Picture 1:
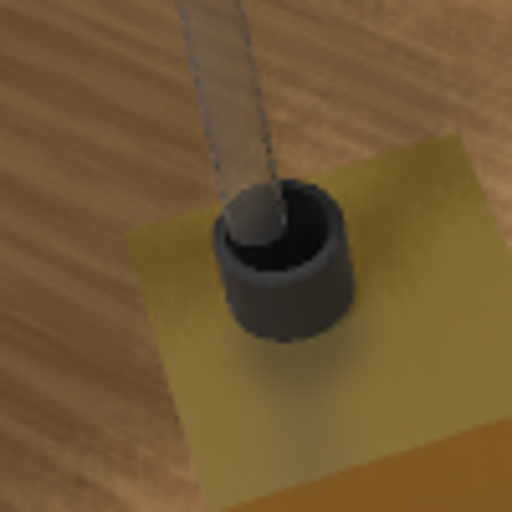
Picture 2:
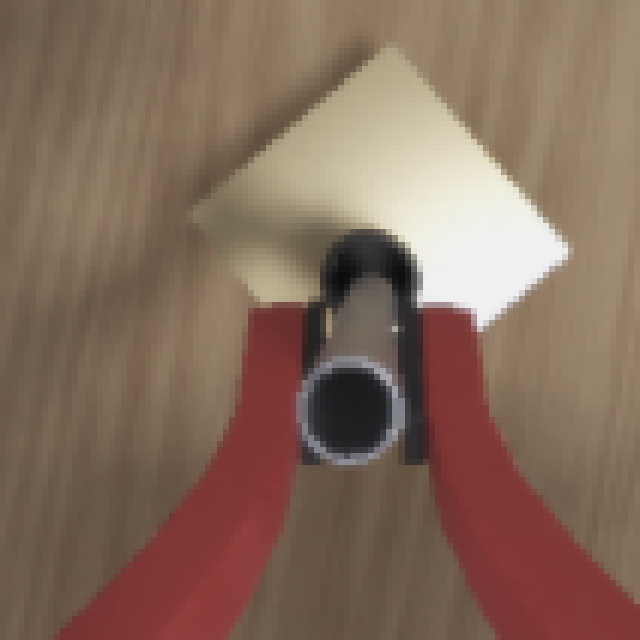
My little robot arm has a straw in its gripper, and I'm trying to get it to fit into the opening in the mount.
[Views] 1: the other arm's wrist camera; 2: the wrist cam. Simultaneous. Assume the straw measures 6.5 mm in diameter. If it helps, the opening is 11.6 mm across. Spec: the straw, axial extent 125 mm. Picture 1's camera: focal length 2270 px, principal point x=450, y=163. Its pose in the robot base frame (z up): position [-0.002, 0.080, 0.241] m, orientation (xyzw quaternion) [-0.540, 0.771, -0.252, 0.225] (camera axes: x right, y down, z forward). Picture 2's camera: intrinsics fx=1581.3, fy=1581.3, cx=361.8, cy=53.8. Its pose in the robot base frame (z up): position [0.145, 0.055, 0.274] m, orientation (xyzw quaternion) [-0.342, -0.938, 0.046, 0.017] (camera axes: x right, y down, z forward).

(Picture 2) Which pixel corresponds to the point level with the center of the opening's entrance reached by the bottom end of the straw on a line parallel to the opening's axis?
x=371, y=297
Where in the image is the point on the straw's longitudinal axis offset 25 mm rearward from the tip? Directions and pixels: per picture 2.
x=369, y=309
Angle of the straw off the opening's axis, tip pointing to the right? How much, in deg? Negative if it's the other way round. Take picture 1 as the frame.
-1
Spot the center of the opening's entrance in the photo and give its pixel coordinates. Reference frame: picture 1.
x=277, y=229
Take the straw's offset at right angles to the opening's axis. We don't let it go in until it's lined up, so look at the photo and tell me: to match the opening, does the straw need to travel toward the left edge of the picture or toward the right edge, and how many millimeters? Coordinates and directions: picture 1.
Toward the right edge, 2.1 mm
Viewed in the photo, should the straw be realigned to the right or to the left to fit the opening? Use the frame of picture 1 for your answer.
Right
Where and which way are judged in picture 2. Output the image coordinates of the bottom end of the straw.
x=371, y=297
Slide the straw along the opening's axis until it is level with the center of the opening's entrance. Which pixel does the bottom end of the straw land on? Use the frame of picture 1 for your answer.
x=257, y=224
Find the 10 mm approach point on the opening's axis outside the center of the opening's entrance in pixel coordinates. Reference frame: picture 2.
x=371, y=283
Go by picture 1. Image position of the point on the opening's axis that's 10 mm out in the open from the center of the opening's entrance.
x=265, y=170
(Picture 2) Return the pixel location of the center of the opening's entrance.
x=371, y=280
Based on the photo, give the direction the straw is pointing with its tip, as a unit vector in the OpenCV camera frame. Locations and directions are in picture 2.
[0.02, 0.10, 1.00]
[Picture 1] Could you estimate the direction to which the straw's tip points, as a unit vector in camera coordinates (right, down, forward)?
[0.07, 0.64, 0.76]
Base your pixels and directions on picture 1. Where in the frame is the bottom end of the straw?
x=257, y=223
